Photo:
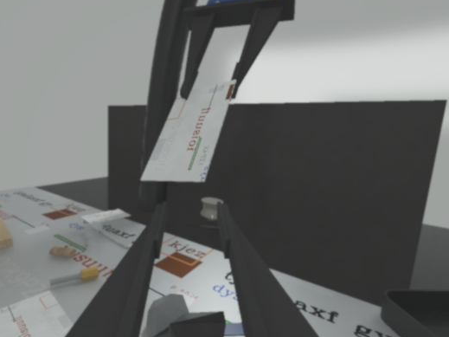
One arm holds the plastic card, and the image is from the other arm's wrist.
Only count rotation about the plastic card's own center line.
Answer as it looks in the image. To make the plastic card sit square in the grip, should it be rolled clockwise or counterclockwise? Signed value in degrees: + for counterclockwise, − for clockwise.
-15
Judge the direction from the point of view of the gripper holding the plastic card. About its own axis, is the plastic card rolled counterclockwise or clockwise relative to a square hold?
Clockwise
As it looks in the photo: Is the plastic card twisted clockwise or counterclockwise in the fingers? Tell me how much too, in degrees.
15° counterclockwise
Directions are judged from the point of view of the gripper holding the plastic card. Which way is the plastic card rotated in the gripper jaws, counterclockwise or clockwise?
Clockwise
